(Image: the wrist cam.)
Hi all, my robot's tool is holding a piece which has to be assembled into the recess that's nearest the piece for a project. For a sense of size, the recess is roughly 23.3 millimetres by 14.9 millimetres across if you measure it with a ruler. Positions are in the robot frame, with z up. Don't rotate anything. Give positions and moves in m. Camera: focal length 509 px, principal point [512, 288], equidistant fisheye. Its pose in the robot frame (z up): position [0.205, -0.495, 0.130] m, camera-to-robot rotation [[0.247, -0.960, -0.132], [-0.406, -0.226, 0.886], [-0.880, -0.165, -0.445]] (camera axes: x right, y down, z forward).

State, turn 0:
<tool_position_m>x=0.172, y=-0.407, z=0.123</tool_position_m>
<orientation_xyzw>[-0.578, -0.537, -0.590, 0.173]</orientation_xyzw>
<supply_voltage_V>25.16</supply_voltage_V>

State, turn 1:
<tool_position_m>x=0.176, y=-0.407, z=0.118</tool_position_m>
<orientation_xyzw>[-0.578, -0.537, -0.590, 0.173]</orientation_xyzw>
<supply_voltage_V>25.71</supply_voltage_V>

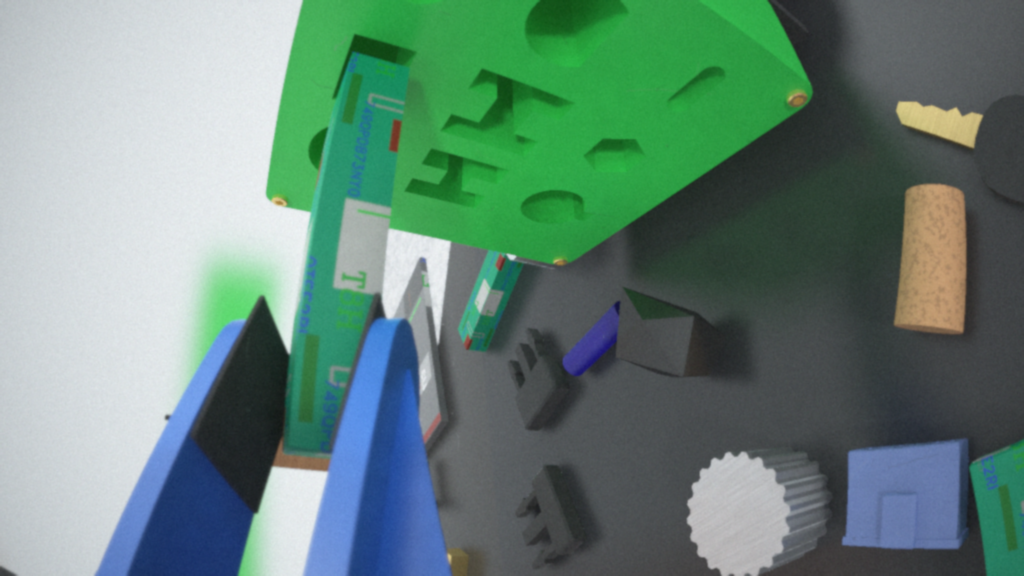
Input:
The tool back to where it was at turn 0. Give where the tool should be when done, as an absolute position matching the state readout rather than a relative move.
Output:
x=0.172, y=-0.407, z=0.123
